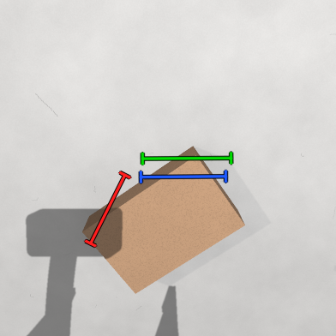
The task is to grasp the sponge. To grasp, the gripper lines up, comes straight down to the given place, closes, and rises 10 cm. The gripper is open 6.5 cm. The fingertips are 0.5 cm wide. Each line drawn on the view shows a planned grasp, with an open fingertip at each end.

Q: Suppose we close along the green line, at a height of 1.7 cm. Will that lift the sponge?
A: No
